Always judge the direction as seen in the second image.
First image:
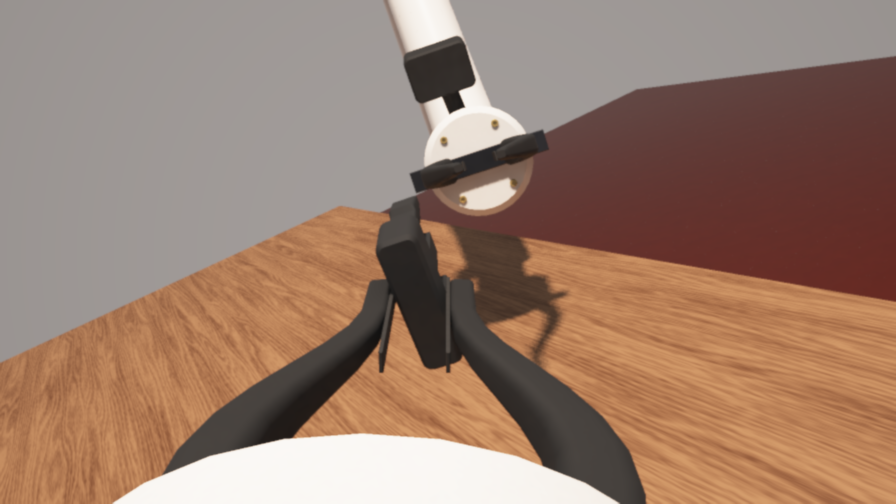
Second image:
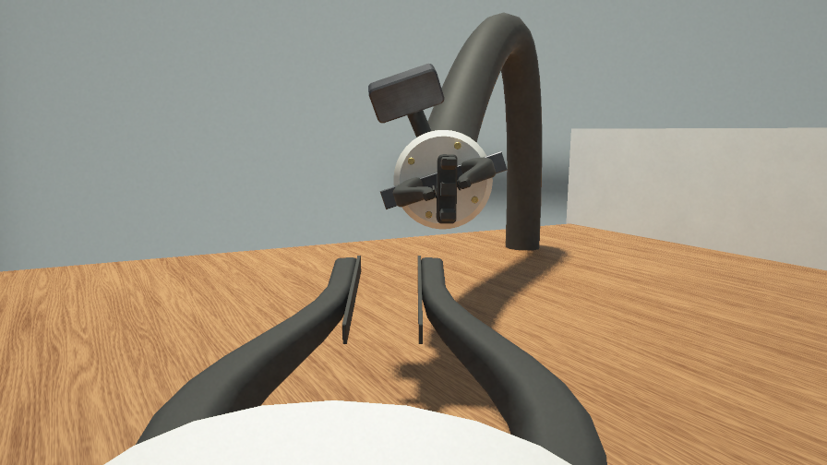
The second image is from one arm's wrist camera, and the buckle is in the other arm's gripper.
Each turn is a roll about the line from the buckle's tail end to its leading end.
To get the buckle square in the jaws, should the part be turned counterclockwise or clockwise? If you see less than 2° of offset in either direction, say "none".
Counterclockwise
